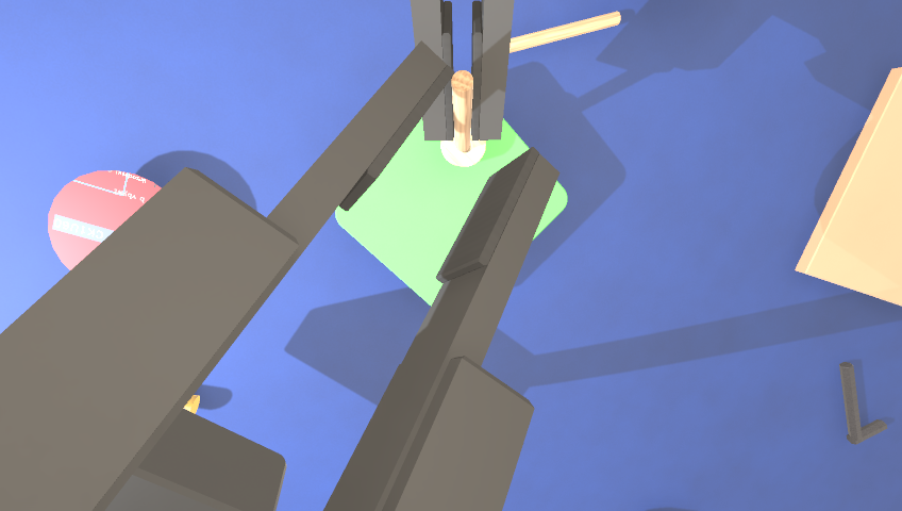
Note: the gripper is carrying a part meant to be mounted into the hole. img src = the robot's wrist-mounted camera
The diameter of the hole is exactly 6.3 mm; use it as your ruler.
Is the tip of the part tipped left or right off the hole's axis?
right
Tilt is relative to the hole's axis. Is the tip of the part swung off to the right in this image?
Yes.
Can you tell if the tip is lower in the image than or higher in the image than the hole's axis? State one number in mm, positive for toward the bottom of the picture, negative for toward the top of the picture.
0
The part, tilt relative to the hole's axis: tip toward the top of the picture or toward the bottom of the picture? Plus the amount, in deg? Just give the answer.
down, 16 degrees
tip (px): (462, 144)
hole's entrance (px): (465, 144)
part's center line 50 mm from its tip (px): (462, 88)
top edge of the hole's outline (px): (465, 136)
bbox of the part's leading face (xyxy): [455, 137, 469, 151]
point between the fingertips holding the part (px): (462, 123)
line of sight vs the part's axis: 17 degrees
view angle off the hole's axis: 12 degrees
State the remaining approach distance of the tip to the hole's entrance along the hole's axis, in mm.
Can't tell exactly from nearly end-on: about 0 to 12 mm. A look from the side would settle it.
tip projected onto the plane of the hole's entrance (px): (461, 144)
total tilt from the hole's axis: 20 degrees
